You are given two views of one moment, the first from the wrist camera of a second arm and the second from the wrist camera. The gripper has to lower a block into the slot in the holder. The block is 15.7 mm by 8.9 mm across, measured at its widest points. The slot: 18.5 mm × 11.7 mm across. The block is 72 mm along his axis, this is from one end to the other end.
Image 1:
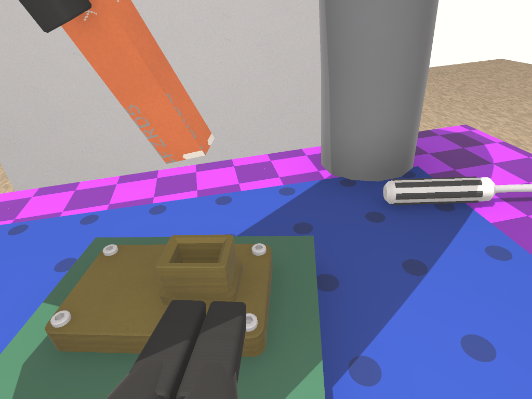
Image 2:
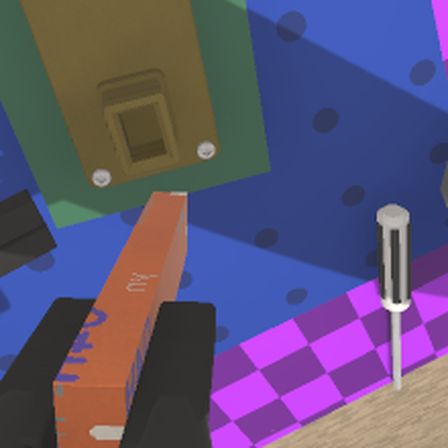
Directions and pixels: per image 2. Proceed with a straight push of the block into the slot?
Not yet. Tilt the block's back end 12° to the right and 18° away from the viewer, pivoting on its leading end. Turn it 12° anticlockwise, as seen from its back end. Move the block 3.1 mm to the left and 4.5 mm toward the viewer. Then guide it straight in.
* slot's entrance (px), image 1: (196, 249)
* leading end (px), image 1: (190, 151)
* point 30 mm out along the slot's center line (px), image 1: (180, 180)
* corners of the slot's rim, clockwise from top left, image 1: (177, 240), (222, 239), (216, 259), (167, 259)
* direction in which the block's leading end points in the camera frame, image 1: [0.39, 0.69, 0.62]
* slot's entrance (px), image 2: (143, 137)
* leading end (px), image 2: (170, 220)
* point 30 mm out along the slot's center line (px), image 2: (152, 189)
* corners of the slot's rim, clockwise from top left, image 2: (117, 116), (154, 107), (167, 156), (133, 165)
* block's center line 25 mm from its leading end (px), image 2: (154, 265)
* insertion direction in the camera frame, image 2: [-0.21, -0.48, 0.85]
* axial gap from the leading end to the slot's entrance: 39.4 mm
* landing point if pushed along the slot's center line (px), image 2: (155, 147)
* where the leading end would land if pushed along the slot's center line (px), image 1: (209, 245)
